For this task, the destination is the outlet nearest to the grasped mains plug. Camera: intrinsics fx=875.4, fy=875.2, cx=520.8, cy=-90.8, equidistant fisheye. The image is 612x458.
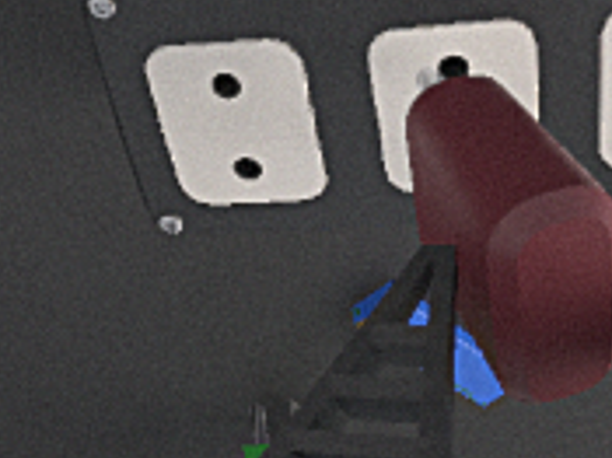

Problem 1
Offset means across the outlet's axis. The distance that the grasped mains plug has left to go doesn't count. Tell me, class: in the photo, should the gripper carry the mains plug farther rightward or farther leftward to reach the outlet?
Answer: It should carry it farther rightward.
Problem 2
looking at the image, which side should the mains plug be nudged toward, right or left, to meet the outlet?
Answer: right
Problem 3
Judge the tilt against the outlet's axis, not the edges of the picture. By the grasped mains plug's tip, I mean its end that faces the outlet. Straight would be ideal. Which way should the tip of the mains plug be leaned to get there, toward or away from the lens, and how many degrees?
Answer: Toward the lens, 10°
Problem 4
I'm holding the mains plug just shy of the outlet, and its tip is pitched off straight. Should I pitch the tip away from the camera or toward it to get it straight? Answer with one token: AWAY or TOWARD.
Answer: TOWARD
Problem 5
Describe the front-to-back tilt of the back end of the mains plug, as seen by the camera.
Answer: Leaning toward the camera
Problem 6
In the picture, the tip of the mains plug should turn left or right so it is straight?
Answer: right
